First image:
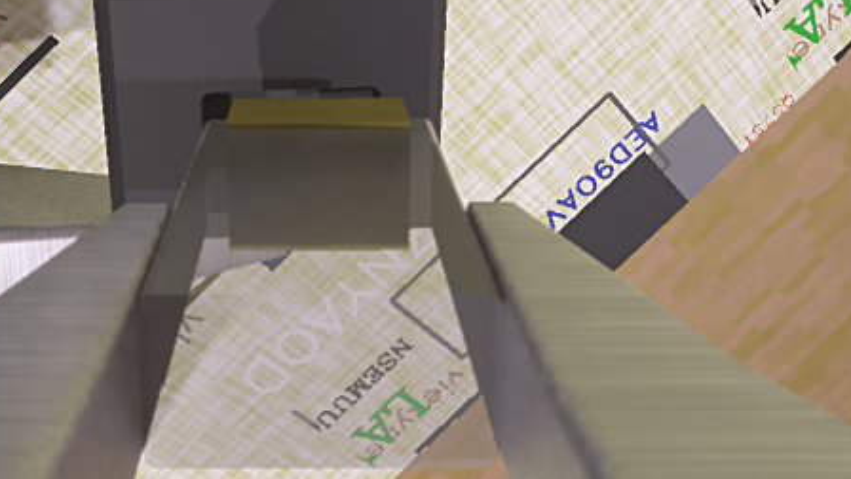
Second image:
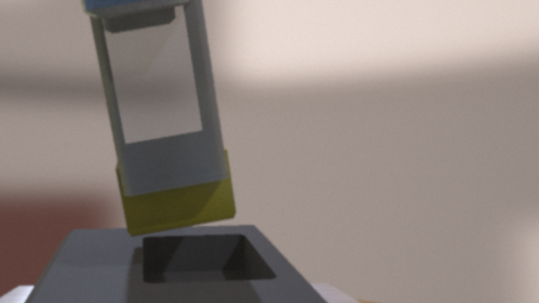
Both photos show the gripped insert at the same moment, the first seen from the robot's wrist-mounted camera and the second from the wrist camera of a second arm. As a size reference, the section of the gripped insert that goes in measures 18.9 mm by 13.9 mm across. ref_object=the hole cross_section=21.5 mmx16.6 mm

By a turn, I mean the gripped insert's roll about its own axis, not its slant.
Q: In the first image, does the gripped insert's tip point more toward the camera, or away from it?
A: Away
